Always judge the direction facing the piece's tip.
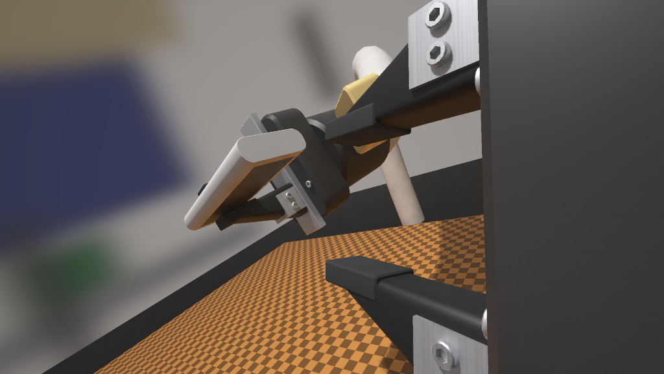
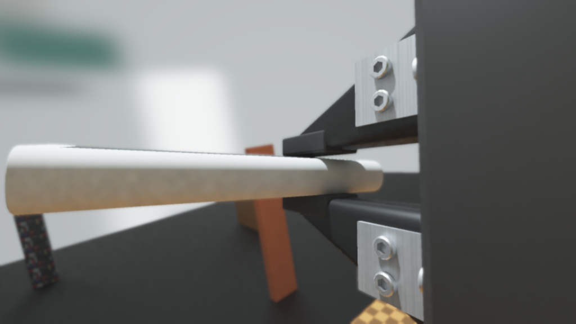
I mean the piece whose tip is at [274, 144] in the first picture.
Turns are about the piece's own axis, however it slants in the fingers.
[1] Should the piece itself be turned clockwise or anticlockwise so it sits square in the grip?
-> anticlockwise

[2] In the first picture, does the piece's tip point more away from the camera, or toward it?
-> toward
